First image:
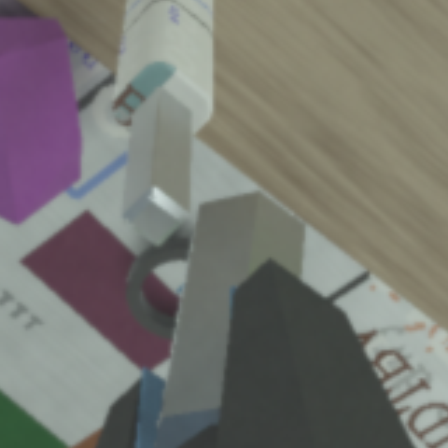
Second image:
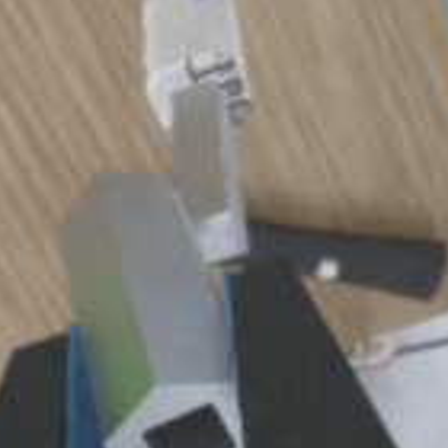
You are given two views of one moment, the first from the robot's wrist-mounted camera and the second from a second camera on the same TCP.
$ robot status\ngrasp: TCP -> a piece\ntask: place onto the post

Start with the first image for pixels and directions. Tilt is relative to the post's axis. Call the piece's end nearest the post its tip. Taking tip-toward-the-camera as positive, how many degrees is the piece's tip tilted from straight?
9 degrees

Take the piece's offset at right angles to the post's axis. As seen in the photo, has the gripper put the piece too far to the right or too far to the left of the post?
It has put it too far to the right.

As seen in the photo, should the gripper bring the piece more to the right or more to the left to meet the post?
It should bring it more to the left.

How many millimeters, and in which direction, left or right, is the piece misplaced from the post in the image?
11.4 mm, right

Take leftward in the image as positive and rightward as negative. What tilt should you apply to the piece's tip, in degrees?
6°

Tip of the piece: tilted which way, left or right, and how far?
6° to the right
